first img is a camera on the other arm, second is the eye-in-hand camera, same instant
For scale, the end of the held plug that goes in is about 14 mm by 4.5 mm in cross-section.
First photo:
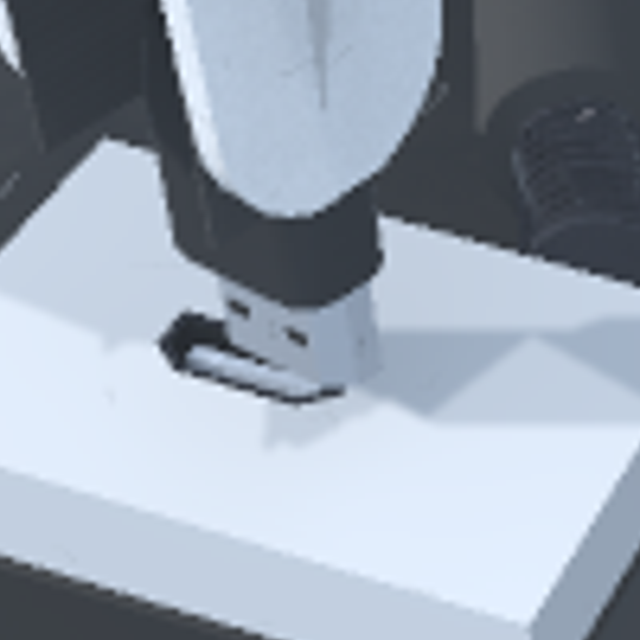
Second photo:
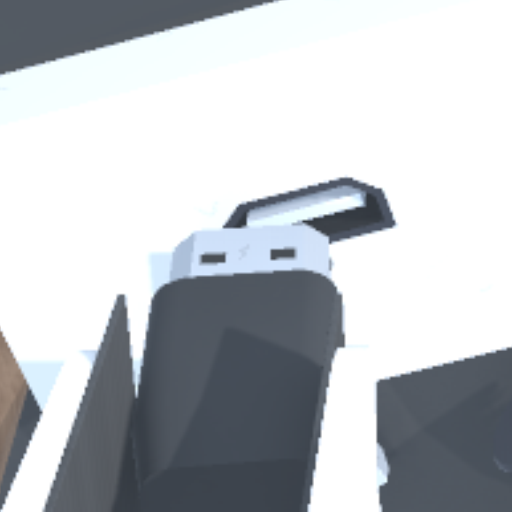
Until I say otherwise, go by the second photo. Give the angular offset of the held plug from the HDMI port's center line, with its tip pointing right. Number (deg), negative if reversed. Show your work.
Tip at (252, 244)
20 mm back along its center line: (239, 407)
If it were straight, that would be at (216, 396)
The difference has a component of 25.6 px right
At about 12.49 px/mm, that's 25.6 / 12.49 = 2.0 mm
Its rear end leans asin(2.0 / 20) = 6° that way, so its tip points left
Final answer: -6

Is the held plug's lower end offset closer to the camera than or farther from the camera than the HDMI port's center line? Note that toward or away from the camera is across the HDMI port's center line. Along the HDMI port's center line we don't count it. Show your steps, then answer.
The second photo: tip at (252, 244), HDMI port at (304, 218)
The first photo: tip at (297, 353), HDMI port at (254, 361)
Let g be the gap along the axis, d the offset away from the second photo's camera, and s the offset to the right in the second photo
s ≈ -4.2 mm
In the second photo it looks 3.0 mm out along the axis: 0.59 g + 0.81 d + 0.02 s = 3.0
In the first photo it looks 3.3 mm across the axis (right is positive): 0.9 d - 0.43 s = 3.3
Solving: g = 2.9 mm, d = 1.7 mm
Final answer: farther

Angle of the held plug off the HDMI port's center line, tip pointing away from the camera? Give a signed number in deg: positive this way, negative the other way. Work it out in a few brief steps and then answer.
If it were straight, the held plug would be seen about 37° from end-on
It's seen about 39° from end-on
Its rear end leans 39 - 37 = 2° farther from the camera, so its tip points closer to the camera
Final answer: -2

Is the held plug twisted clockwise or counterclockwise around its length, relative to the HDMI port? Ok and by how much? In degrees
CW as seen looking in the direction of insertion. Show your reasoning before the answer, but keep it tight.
Across its tip, its midline runs from (174, 249) to (328, 239)
Matched to the HDMI port, that would run from (179, 266) to (324, 222)
So it's rolled about 16° clockwise
Final answer: 16° clockwise
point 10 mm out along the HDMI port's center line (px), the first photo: (236, 265)
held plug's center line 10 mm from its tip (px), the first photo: (278, 247)
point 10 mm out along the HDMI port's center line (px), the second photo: (291, 286)
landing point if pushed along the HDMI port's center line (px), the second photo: (256, 225)
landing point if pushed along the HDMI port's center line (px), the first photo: (301, 381)
